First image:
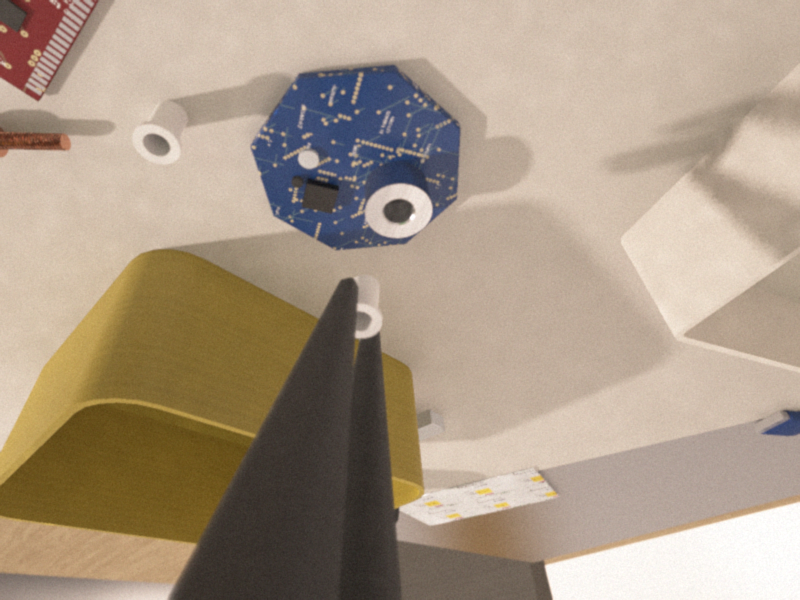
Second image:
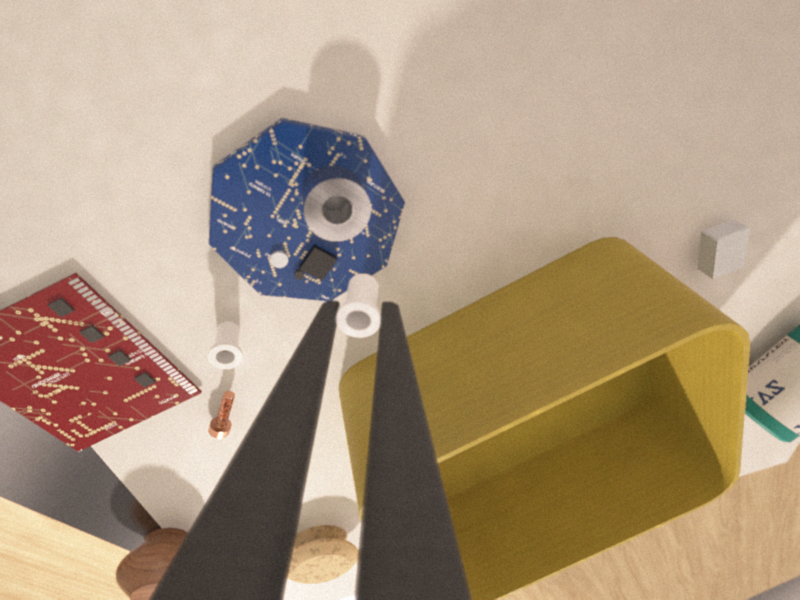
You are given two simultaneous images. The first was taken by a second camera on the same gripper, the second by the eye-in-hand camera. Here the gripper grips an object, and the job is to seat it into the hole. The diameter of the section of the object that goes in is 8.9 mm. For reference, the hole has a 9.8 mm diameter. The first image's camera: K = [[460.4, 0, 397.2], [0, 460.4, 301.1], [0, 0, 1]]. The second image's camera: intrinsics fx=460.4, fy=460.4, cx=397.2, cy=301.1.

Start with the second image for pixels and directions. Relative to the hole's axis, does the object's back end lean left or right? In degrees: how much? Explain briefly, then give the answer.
Tip at [363, 286]
10 mm back along its center line: [360, 306]
If it were straight, that would be at [369, 305]
The difference has a component of 8.7 px left
At about 3.53 px/mm, that's 8.7 / 3.53 = 2.5 mm
Its back end leans asin(2.5 / 10) = 14° that way, so its tip points right
So: Left, 14°
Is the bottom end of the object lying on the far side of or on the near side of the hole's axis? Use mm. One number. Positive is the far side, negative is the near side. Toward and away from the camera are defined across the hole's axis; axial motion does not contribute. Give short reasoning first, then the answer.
The second image: tip at [363, 286], hole at [337, 211]
The first image: tip at [364, 287], hole at [398, 212]
Let g be the gap along the axis, d the offset away from the second image's camera, and s the offset to the right in the second image
s ≈ 0.9 mm
In the second image it looks 23.3 mm out along the axis: 0.41 g + 0.91 d - 0.01 s = 23.3
In the first image it looks 20.8 mm out along the axis: 0.62 g + 0.33 d + 0.71 s = 20.8
Solving: g = 24.8 mm, d = 14.4 mm
So: 14.4
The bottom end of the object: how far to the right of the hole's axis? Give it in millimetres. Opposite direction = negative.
0.9
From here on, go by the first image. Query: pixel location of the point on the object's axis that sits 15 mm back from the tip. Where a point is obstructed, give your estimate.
[360, 317]
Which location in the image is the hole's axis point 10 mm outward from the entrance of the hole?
[401, 232]
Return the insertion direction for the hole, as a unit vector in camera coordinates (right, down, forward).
[-0.07, -0.76, 0.65]
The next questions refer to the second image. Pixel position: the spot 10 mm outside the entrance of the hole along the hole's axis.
[341, 224]
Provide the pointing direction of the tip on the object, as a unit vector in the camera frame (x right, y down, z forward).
[0.02, -0.59, 0.81]
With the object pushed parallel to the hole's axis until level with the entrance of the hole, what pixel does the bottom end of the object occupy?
[351, 247]
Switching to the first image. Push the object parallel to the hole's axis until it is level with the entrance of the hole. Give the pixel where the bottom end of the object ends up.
[363, 233]
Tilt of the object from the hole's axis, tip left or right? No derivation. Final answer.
Right
